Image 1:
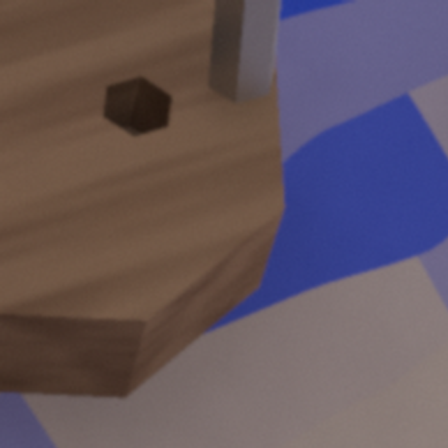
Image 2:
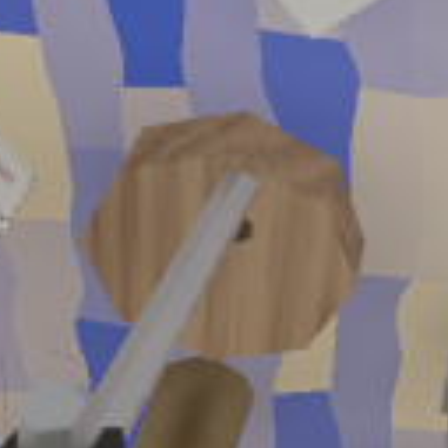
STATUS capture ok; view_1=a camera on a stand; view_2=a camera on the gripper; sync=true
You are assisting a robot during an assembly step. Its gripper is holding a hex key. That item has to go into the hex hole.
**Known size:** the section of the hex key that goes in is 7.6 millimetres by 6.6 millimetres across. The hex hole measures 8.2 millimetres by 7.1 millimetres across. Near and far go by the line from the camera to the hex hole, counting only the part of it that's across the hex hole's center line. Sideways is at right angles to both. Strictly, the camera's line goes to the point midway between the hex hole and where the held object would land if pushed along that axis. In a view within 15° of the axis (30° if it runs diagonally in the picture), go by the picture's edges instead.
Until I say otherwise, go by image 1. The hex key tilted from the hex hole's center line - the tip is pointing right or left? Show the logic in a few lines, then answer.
Tip at x=240, y=80
10 mm back along its center line: x=246, y=16
If it were straight, that would be at x=257, y=23
The difference has a component of 11.8 px left
At about 9.55 px/mm, that's 11.8 / 9.55 = 1.2 mm
Its rear end leans asin(1.2 / 10) = 7° that way, so its tip points right
Answer: right
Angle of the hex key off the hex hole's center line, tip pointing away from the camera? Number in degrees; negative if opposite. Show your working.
If it were straight, the hex key would be seen about 38° from end-on
It's seen about 42° from end-on
Its rear end leans 42 - 38 = 4° away from the camera, so its tip points towards the camera
Answer: -4
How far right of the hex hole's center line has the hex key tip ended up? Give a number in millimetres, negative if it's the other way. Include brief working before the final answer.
Tip at x=240, y=80, hex hole at x=137, y=106
Gap along the axis ≈ 0.6 mm
Pushed straight in, it lands at x=239, y=83
Its miss has a component of 92.8 px right
Scale that way ≈ 9.35 px/mm
Offset = 92.8 / 9.35 = 9.9 mm
Answer: 9.9
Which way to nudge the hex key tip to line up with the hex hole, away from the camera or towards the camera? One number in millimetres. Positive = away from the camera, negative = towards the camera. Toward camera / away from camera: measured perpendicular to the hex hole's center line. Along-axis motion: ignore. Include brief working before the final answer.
Image 1: tip at x=240, y=80, hex hole at x=137, y=106
Image 2: tip at x=241, y=183, hex hole at x=233, y=227
Let g be the gap along the axis, d the offset away from image 1's camera, and s the offset to the right in image 1
s ≈ 9.9 mm
In image 1 it looks 5.2 mm out along the axis: 0.61 g + 0.79 d - 0.02 s = 5.2
In image 2 it looks -8.3 mm out along the axis: 0.66 g - 0.32 d - 0.68 s = -8.3
Solving: g = 0.7 mm, d = 6.3 mm
Answer: -6.3
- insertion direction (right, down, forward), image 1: [-0.03, 0.48, 0.88]
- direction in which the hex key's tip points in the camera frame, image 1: [0.07, 0.56, 0.83]
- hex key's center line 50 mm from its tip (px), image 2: x=125, y=390
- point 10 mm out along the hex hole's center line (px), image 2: x=221, y=261
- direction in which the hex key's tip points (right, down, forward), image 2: [0.18, -0.57, 0.80]
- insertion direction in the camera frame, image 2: [0.05, -0.54, 0.84]
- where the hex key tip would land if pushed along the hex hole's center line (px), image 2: x=242, y=181
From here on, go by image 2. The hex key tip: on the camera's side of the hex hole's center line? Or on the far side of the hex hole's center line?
camera's side
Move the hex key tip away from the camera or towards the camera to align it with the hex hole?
away
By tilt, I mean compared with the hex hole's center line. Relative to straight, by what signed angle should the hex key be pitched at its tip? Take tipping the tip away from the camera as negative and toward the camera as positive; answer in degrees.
-5°
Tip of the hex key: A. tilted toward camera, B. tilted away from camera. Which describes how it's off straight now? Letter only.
A
